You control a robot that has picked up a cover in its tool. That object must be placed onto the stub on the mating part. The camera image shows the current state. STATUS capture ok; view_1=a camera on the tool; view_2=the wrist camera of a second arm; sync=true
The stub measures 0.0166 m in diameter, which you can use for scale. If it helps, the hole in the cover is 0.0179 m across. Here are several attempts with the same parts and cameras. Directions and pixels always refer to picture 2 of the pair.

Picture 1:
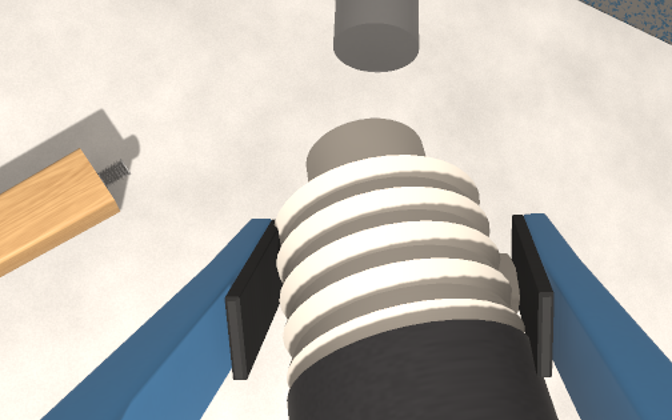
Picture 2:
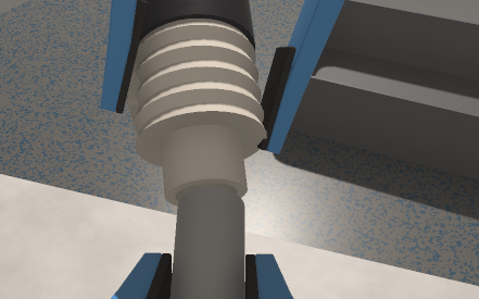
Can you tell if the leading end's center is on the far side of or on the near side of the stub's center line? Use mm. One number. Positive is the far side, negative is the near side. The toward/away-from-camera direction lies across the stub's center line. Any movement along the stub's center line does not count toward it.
+16.0
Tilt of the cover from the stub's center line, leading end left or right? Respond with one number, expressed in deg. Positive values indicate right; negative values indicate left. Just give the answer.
+8
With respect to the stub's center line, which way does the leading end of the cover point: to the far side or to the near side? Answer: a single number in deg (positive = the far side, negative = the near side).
+16

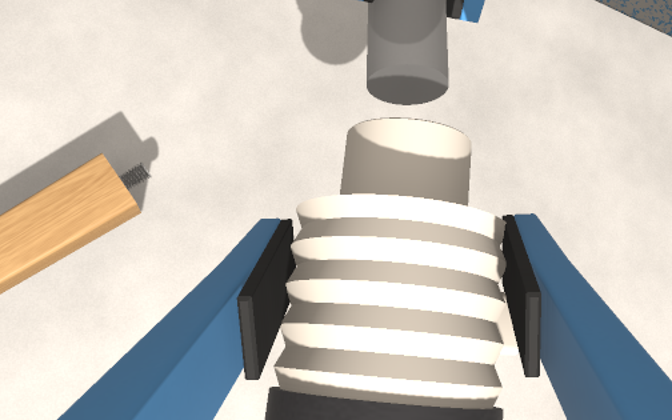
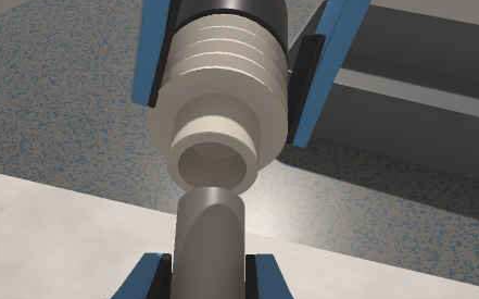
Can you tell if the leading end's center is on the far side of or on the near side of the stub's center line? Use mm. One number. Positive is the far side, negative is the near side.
-0.4
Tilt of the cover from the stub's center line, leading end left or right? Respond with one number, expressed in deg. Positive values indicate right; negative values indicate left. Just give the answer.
-4
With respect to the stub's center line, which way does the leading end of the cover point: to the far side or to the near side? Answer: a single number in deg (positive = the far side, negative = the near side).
-7

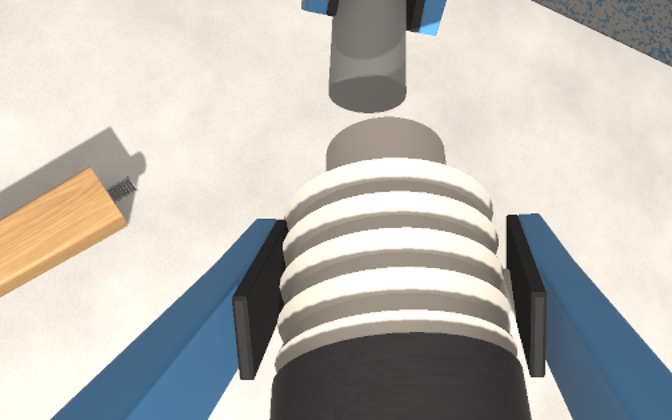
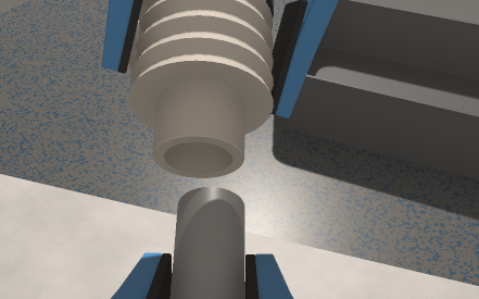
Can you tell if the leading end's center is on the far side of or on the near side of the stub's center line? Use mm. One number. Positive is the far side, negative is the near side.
-1.1
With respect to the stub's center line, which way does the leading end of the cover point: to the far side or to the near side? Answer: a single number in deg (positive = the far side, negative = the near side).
+13

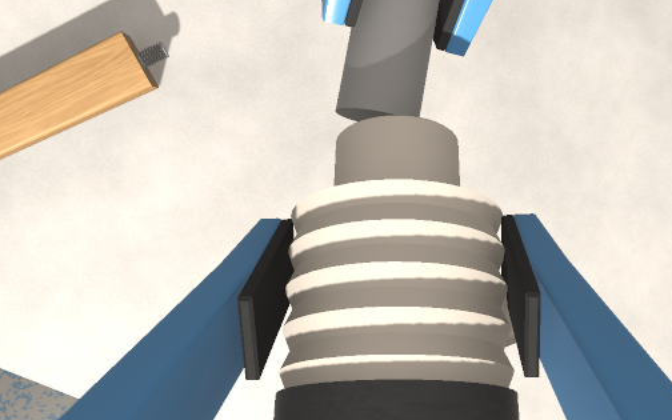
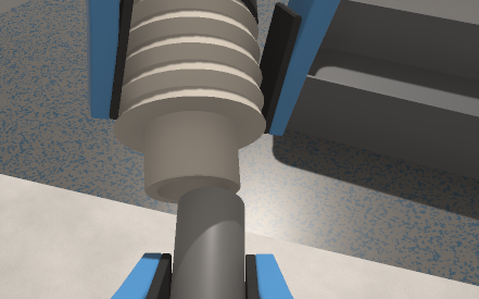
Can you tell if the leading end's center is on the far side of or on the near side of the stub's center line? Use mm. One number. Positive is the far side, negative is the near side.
-0.7
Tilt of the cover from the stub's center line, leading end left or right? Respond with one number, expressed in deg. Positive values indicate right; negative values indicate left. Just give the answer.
+5
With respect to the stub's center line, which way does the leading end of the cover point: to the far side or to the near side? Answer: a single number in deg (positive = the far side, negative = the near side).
+20

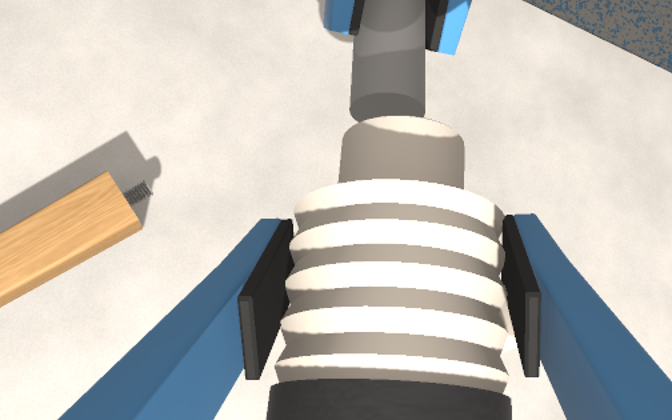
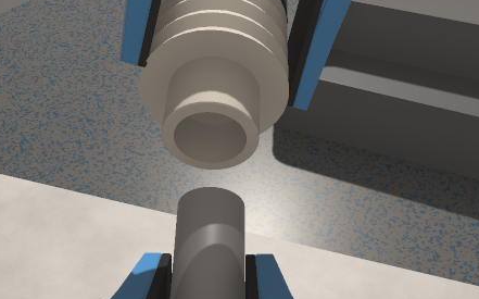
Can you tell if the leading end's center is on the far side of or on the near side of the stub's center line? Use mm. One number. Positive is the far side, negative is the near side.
-10.7
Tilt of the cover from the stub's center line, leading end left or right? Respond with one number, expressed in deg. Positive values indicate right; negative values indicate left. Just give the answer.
-2
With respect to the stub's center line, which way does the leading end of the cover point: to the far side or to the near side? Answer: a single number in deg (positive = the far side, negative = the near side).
-1

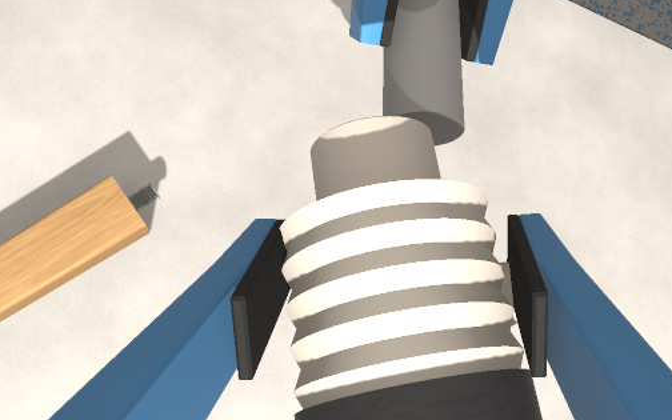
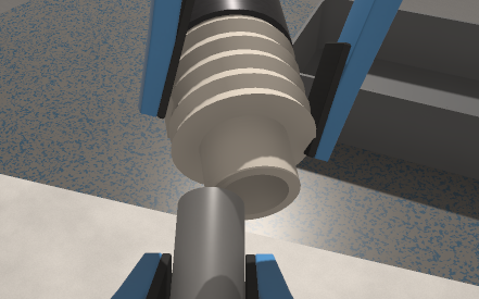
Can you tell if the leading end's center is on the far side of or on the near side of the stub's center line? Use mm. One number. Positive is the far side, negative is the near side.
+0.8
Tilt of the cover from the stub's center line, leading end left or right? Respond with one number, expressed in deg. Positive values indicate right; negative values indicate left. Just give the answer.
+9
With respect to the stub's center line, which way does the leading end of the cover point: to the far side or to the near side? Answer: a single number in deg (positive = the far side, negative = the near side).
+3
